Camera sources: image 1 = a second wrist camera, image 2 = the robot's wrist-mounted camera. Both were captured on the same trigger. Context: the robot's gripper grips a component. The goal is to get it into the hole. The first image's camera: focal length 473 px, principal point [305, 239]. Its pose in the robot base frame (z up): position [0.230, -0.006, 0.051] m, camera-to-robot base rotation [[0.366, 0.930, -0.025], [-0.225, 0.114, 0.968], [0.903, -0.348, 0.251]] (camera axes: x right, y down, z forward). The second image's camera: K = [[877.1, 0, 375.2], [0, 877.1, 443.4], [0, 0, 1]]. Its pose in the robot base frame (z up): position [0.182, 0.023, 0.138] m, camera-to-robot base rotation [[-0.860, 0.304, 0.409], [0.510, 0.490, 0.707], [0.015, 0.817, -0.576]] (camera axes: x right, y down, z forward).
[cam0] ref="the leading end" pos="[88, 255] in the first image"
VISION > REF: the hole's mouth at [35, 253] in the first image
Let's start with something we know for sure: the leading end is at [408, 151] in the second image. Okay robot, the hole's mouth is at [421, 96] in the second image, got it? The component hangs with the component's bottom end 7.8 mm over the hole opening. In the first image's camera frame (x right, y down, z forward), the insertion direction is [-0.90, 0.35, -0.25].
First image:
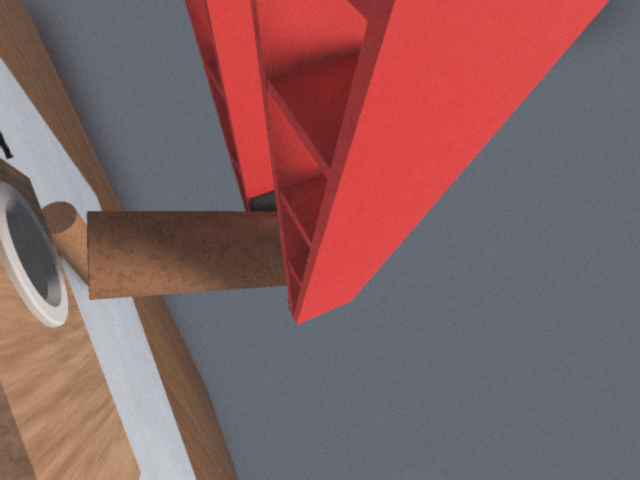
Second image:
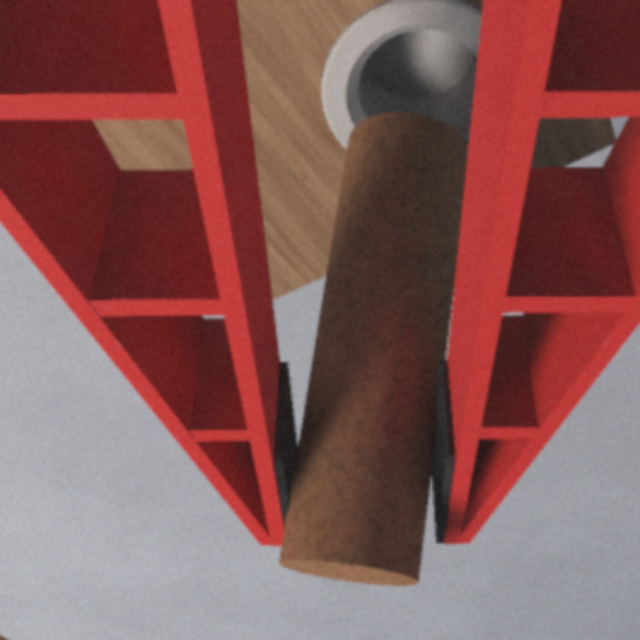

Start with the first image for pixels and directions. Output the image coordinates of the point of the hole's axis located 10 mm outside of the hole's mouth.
[91, 234]
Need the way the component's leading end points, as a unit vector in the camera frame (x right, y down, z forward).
[-0.90, 0.02, -0.43]
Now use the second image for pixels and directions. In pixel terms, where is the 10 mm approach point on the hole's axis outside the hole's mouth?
[424, 140]
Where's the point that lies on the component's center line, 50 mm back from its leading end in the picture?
[358, 505]
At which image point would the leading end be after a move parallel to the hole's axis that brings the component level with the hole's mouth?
[406, 117]
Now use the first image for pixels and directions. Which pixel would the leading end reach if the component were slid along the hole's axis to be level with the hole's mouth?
[45, 270]
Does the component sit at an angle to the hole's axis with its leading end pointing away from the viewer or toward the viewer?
toward
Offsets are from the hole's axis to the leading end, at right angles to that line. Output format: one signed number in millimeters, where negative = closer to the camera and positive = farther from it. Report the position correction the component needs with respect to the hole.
-1.2
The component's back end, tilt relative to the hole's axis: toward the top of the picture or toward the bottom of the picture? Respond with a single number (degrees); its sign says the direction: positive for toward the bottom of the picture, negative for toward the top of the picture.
+19
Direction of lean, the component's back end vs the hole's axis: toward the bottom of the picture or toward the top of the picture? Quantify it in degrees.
down, 19°
